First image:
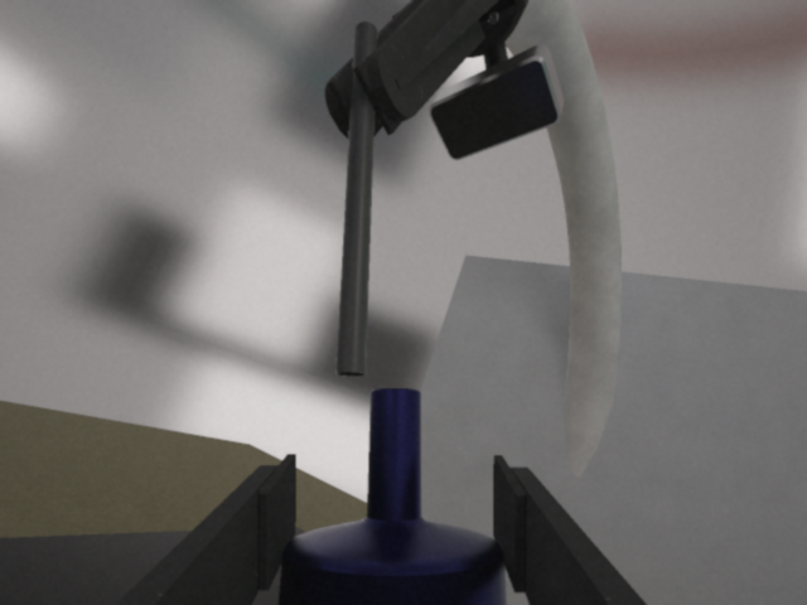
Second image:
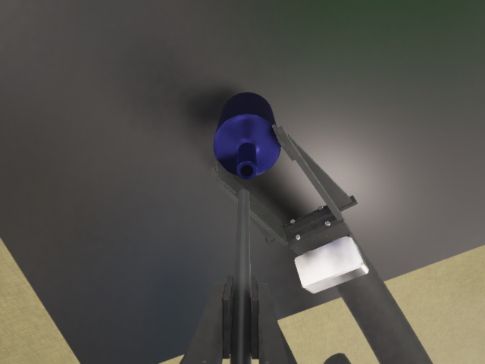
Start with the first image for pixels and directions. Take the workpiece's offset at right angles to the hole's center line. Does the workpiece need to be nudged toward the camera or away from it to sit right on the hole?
Away from it

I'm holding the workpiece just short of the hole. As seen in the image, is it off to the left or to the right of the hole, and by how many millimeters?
To the left, 11.7 mm
